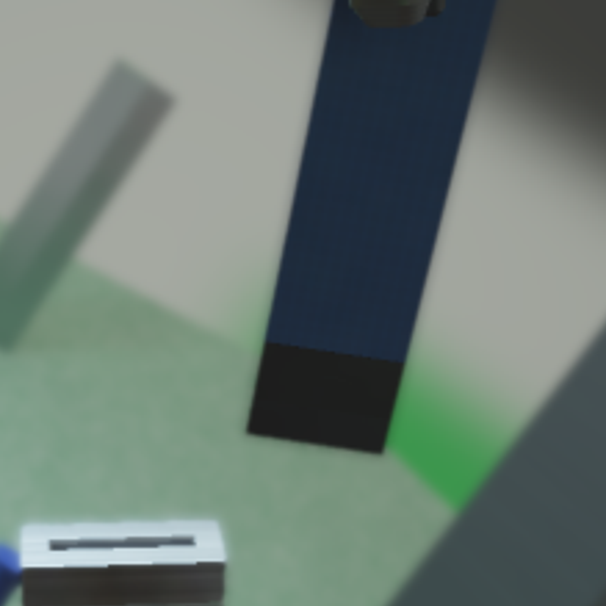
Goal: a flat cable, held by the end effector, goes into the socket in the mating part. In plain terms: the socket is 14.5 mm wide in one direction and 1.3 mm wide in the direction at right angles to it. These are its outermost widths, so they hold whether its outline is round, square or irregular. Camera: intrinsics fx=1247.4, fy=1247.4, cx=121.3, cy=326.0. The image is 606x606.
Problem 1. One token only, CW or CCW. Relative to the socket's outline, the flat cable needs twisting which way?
CCW

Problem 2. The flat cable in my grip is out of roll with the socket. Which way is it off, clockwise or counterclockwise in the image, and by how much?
Clockwise, by 7°.

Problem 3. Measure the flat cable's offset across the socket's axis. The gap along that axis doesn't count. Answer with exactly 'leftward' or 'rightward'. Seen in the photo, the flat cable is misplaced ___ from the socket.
rightward

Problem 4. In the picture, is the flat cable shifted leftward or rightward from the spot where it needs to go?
It's shifted rightward.

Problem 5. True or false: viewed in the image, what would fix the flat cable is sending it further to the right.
False

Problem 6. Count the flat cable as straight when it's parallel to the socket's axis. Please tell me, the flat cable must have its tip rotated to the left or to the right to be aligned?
To the right.

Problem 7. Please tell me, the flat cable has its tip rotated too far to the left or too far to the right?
Too far to the left.

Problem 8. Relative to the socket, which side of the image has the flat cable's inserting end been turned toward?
Left

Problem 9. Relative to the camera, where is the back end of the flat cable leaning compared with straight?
Away from the camera

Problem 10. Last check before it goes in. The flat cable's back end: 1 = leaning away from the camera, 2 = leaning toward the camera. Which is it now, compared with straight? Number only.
1
